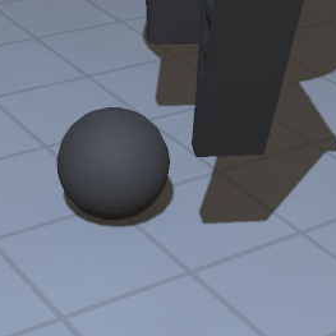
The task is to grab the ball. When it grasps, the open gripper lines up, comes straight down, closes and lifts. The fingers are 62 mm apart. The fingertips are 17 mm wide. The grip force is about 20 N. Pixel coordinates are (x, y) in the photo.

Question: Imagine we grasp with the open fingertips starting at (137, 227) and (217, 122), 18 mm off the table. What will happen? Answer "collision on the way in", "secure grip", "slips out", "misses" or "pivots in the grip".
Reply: slips out
